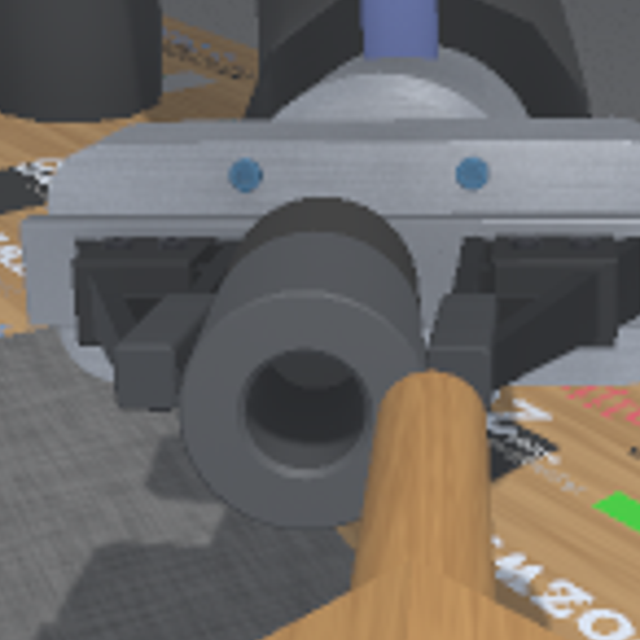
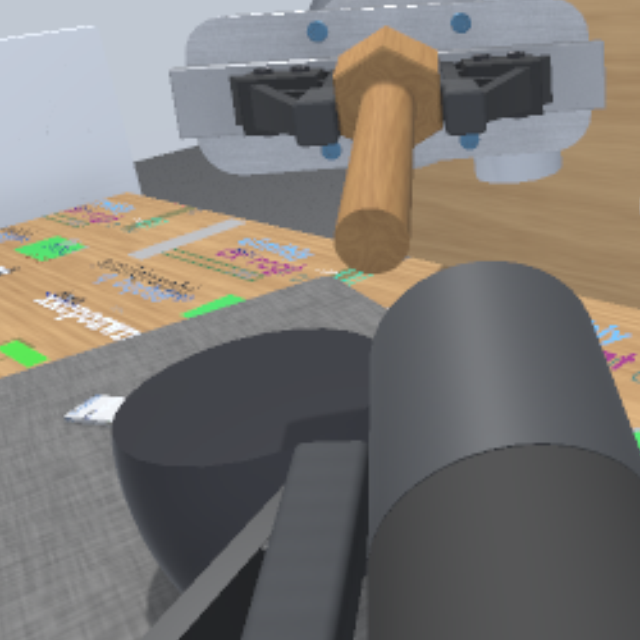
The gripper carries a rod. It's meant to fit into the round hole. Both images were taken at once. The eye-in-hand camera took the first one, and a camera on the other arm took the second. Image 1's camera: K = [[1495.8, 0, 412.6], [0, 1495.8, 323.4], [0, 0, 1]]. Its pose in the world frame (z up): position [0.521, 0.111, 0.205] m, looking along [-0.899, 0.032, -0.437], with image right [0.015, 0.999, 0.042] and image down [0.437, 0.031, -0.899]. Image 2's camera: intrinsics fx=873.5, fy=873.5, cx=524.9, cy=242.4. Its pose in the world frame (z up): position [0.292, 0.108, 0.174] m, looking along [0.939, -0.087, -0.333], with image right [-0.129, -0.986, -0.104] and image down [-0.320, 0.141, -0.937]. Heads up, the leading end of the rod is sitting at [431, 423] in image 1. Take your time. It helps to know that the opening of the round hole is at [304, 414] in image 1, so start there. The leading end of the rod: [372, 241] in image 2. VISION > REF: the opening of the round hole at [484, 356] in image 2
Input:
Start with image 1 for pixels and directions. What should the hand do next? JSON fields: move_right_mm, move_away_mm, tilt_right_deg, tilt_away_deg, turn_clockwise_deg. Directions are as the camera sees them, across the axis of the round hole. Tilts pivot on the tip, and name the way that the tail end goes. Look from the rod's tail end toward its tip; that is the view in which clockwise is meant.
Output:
{"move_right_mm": -12.3, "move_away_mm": 6.3, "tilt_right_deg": 3, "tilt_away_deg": -1, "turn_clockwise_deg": 0}
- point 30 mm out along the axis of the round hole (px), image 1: [288, 529]
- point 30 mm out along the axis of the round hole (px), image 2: [463, 234]
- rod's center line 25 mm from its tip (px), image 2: [381, 165]
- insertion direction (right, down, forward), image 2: [0.15, 0.49, -0.86]
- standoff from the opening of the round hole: 20 mm
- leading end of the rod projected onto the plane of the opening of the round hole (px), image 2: [371, 327]
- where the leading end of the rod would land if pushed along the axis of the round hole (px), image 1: [424, 360]
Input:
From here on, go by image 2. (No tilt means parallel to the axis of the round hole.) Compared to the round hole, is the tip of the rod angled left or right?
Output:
Left.
